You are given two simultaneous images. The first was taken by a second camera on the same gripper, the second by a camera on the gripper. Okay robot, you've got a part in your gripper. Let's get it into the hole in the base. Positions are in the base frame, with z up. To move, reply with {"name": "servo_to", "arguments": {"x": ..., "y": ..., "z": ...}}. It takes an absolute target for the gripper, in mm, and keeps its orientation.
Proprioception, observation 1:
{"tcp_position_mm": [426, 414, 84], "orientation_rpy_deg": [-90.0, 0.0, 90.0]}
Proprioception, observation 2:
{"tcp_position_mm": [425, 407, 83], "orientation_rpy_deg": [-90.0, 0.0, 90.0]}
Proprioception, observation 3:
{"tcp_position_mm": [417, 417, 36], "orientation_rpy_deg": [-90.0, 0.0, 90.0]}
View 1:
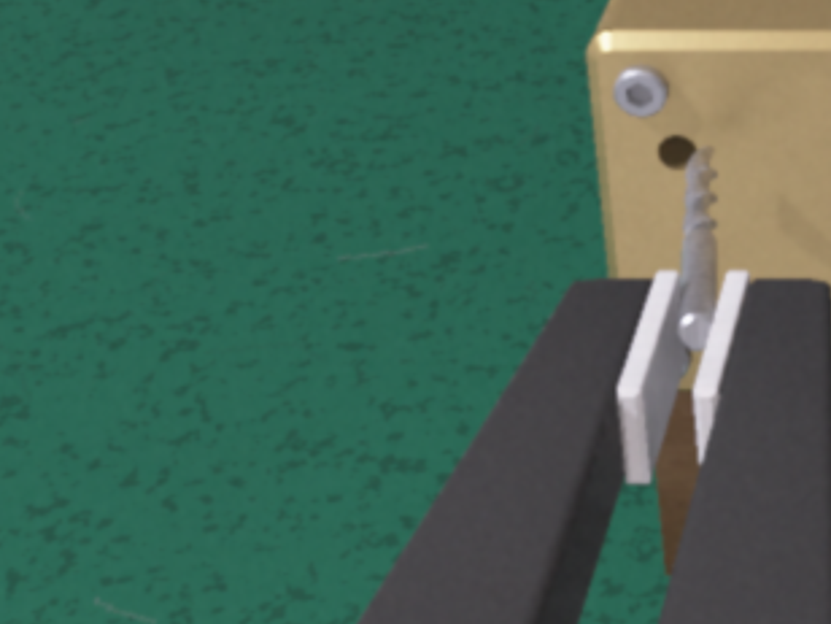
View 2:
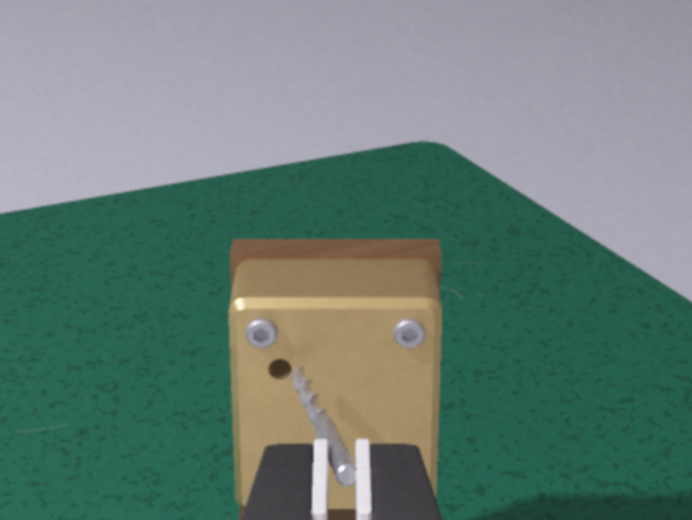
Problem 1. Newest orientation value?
[-90.0, 0.0, 90.0]

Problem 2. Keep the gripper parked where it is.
{"name": "servo_to", "arguments": {"x": 417, "y": 417, "z": 36}}
